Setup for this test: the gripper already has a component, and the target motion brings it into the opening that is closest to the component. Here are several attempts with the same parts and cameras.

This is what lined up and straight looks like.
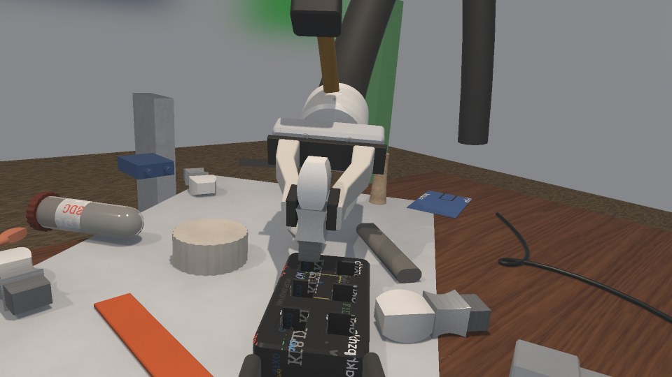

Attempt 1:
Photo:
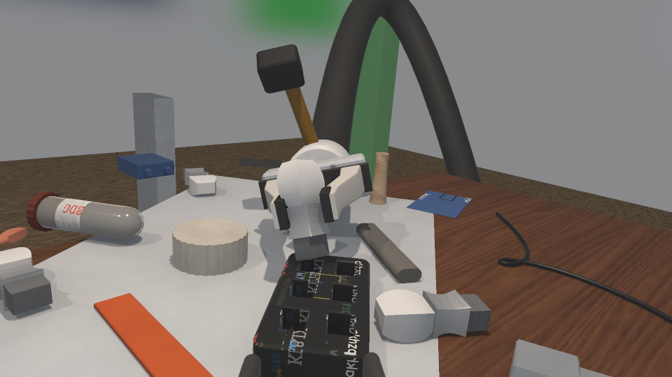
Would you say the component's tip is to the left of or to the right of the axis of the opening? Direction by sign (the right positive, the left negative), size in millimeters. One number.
2

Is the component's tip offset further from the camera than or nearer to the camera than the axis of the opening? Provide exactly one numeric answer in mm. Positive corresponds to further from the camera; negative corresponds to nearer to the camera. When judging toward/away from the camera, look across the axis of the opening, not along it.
0

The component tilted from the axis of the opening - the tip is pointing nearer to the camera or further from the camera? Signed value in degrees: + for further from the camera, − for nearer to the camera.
-21

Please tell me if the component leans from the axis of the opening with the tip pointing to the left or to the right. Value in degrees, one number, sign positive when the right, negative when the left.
13

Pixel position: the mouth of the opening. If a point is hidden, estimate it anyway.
(309,264)

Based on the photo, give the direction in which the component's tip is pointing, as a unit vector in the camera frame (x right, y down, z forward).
[0.16, 0.98, -0.08]

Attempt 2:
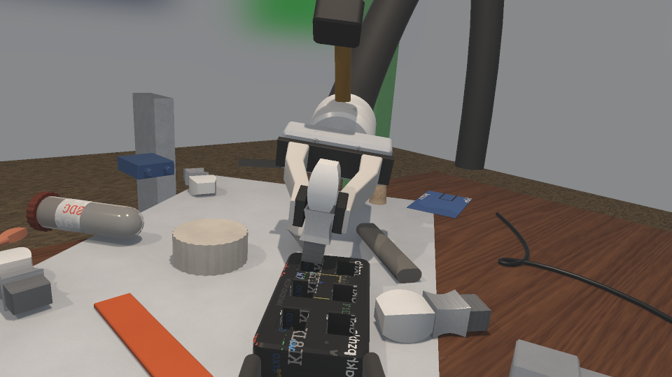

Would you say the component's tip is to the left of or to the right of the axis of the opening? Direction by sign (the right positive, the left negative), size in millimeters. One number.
2

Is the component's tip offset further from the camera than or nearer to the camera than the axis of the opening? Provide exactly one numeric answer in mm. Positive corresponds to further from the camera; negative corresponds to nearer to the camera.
2

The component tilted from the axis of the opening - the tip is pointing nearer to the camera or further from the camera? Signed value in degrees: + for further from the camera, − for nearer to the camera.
-2

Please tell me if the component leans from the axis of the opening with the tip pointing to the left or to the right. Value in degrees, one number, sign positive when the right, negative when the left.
-5

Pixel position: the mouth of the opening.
(309,264)

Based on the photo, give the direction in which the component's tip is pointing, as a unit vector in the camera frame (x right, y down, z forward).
[-0.16, 0.96, 0.23]

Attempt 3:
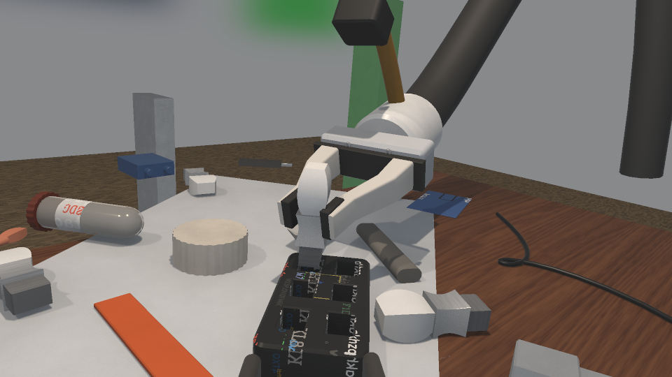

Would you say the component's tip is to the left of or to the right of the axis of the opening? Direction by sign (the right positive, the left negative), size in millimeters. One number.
0

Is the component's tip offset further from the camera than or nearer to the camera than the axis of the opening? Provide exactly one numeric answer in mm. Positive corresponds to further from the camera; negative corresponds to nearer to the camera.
0

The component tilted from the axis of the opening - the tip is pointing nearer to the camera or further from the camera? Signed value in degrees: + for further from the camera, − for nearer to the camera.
0

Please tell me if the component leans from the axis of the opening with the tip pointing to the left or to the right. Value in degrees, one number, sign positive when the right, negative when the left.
0

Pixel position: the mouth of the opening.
(309,264)

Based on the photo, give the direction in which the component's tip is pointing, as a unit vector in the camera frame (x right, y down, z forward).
[-0.07, 0.96, 0.27]

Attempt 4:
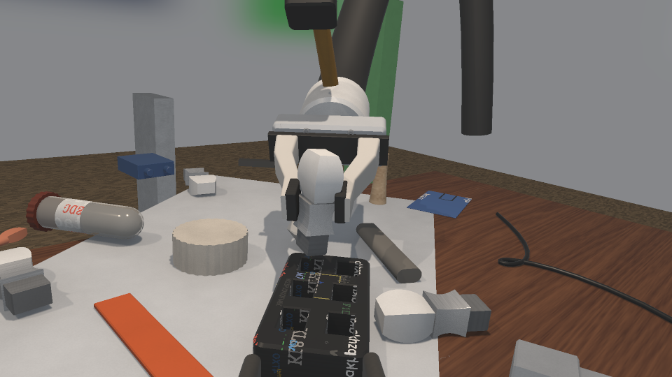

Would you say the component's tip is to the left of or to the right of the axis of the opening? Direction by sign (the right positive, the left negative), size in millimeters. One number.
0

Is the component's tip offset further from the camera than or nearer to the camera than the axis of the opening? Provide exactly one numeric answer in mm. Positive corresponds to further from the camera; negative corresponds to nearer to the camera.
-2

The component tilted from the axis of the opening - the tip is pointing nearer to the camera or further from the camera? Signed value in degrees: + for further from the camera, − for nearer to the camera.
0

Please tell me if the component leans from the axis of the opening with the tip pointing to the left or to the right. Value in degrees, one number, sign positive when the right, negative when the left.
-3

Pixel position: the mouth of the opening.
(309,264)

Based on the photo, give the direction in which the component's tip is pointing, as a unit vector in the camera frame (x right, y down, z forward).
[-0.13, 0.95, 0.27]

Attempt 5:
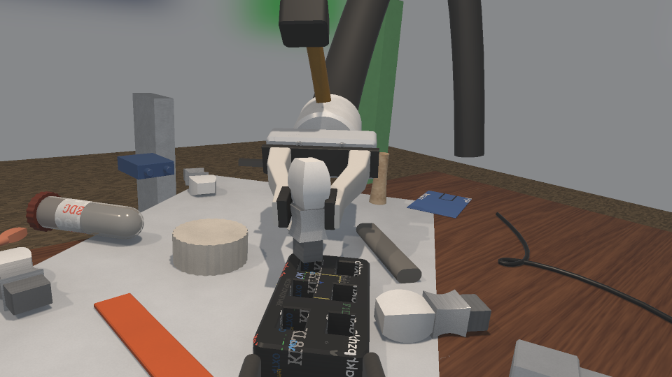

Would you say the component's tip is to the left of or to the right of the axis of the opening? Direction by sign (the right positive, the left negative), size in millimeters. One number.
-2

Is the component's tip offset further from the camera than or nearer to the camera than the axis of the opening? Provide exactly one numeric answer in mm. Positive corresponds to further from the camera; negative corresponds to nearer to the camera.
1

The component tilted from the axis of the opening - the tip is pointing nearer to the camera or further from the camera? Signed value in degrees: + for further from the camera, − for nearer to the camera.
-4

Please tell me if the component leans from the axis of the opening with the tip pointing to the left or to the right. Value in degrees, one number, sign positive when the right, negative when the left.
2

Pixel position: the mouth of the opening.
(309,264)

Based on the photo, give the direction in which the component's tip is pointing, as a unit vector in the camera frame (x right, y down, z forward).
[-0.03, 0.98, 0.21]

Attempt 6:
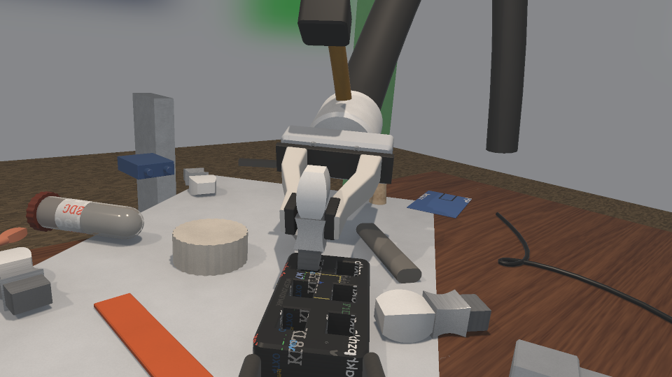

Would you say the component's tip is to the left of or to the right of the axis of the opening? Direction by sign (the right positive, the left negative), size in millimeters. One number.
0

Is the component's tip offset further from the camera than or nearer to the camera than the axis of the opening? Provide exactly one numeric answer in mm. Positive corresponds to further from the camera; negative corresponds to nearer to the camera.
0

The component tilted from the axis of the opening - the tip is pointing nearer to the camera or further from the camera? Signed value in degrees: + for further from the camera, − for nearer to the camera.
0

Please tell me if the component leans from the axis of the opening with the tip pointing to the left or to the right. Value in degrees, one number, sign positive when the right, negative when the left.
0

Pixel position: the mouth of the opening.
(309,264)

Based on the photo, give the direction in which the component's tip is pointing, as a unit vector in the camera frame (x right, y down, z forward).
[-0.07, 0.96, 0.27]

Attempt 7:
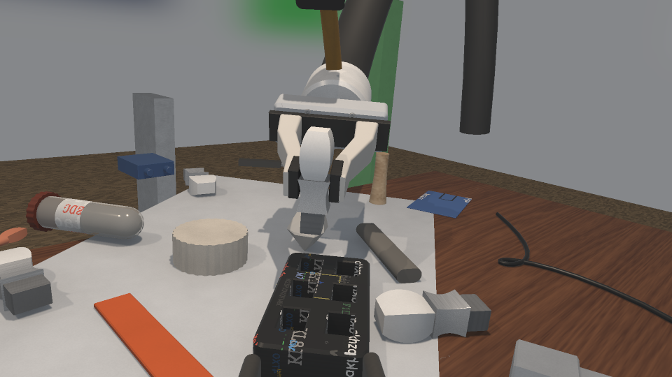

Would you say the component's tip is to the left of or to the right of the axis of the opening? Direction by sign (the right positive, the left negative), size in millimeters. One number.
0

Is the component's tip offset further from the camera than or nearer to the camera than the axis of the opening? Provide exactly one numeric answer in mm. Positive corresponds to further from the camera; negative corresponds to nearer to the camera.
0

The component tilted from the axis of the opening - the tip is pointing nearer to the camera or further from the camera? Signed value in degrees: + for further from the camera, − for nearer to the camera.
0

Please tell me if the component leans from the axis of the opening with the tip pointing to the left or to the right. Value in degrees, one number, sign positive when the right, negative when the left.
0

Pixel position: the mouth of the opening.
(309,264)

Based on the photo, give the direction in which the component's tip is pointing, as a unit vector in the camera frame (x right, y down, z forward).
[-0.08, 0.96, 0.27]
